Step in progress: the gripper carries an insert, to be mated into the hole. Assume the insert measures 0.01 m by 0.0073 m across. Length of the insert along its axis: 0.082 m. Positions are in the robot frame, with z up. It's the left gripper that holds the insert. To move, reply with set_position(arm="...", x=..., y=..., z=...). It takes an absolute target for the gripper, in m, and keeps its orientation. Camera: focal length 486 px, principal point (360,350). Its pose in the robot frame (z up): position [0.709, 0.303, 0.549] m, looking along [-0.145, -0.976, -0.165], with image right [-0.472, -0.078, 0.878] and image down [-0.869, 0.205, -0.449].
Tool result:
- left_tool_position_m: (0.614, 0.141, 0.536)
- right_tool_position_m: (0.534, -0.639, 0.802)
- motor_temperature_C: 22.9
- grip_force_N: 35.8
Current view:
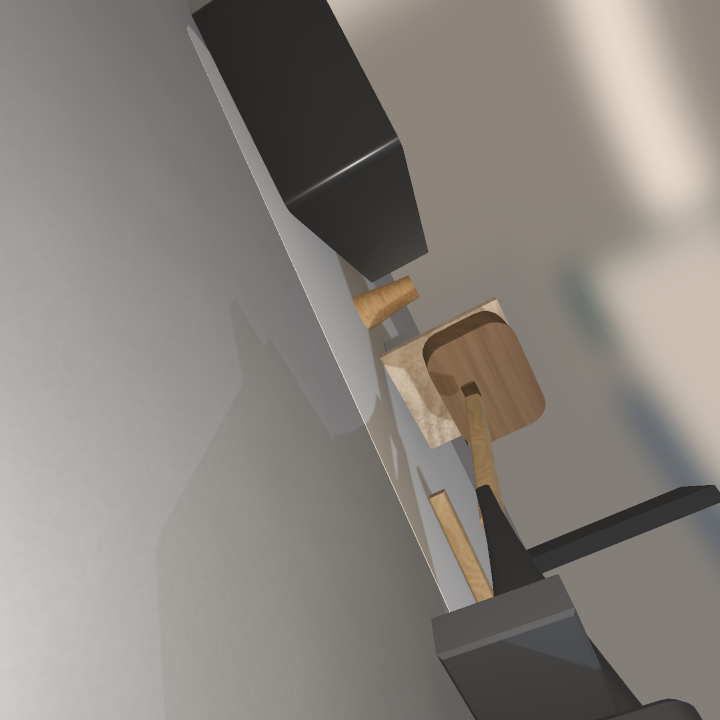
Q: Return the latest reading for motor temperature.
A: 22.9 C
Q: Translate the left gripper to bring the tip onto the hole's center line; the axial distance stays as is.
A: set_position(arm="left", x=0.614, y=0.141, z=0.537)
